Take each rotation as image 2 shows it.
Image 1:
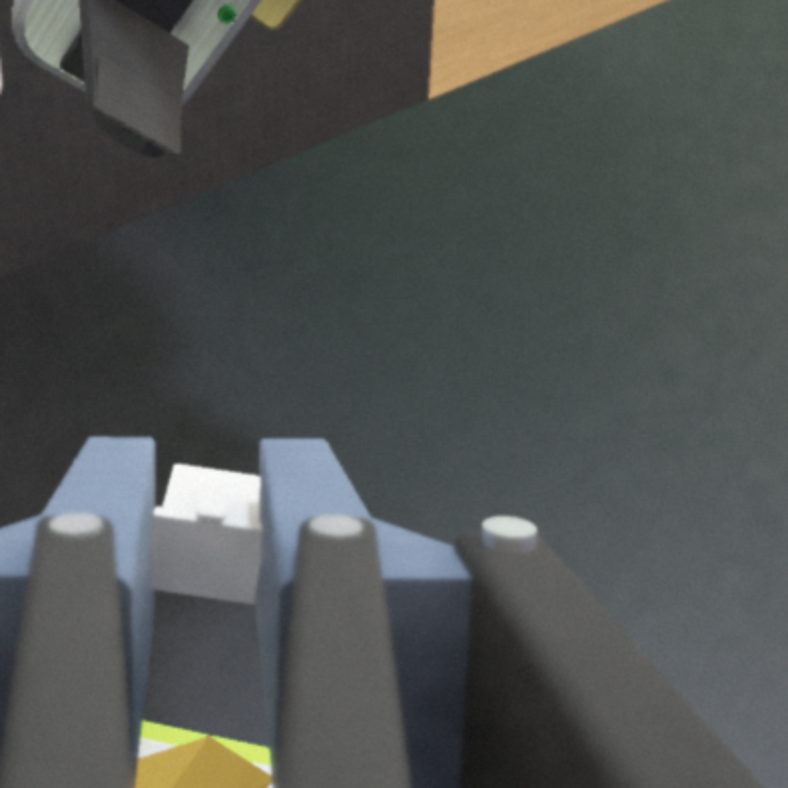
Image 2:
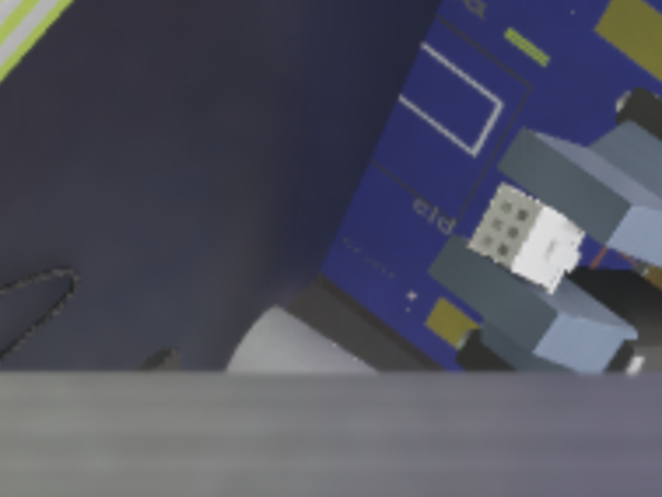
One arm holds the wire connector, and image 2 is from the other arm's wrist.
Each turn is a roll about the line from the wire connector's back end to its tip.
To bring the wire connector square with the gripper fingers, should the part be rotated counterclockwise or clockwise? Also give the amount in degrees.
Clockwise, 7 deg
